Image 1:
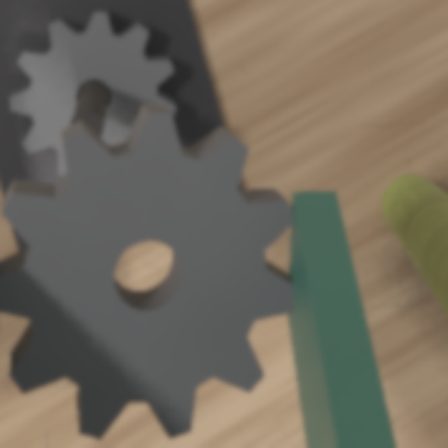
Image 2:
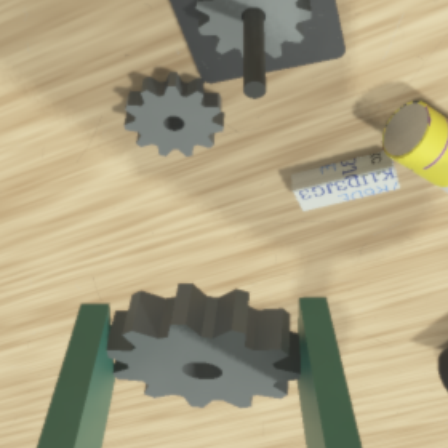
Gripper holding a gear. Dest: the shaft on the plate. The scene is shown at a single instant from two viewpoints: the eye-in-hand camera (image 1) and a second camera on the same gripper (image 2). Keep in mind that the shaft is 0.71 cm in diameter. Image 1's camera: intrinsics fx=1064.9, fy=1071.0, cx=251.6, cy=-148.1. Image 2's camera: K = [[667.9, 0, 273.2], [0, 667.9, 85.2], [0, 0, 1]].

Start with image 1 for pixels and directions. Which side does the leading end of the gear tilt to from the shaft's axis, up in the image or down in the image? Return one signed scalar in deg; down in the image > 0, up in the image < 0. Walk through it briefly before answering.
Leading end at (141, 257)
10 mm back along its center line: (149, 279)
If it were straight, that would be at (141, 283)
The difference has a component of 4.2 px up in the image
At about 8.16 px/mm, that's 4.2 / 8.16 = 0.5 mm
Its rear end leans asin(0.5 / 10) = 3° that way, so its leading end points down in the image
Answer: 3

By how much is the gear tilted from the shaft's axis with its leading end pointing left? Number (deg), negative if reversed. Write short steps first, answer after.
Leading end at (141, 257)
10 mm back along its center line: (149, 279)
If it were straight, that would be at (141, 283)
The difference has a component of 7.5 px right
At about 8.01 px/mm, that's 7.5 / 8.01 = 0.9 mm
Its rear end leans asin(0.9 / 10) = 5° that way, so its leading end points left
Answer: 5

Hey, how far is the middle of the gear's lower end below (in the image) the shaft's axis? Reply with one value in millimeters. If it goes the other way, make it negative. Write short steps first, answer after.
Leading end at (141, 257), shaft at (86, 129)
Gap along the axis ≈ 79.0 mm
Pushed straight on, it lands at (139, 133)
Its miss has a component of 5.4 px down in the image
Scale that way ≈ 4.89 px/mm
Offset = 5.4 / 4.89 = 1.1 mm
Answer: 1.1

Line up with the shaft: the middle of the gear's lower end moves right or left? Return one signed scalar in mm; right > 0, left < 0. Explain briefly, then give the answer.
Leading end at (141, 257), shaft at (86, 129)
Gap along the axis ≈ 79.0 mm
Pushed straight on, it lands at (139, 133)
Its miss has a component of 53.2 px right
Scale that way ≈ 4.85 px/mm
Offset = 53.2 / 4.85 = 11.0 mm
Answer: -11.0
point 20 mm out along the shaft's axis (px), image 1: (81, 151)
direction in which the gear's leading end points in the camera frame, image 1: [-0.20, 0.10, 0.97]
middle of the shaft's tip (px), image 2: (254, 90)
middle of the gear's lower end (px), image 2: (207, 331)
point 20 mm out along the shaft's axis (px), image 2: (255, 137)
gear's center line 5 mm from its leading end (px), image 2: (204, 354)
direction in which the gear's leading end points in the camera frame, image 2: [0.06, -0.69, 0.72]
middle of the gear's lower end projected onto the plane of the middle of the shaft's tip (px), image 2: (218, 86)

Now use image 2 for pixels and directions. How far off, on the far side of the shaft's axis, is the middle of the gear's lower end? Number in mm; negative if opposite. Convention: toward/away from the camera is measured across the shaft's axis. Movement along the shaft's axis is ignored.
-1.2

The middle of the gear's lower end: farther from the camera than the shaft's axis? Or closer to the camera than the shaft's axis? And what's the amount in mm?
closer, 1.2 mm
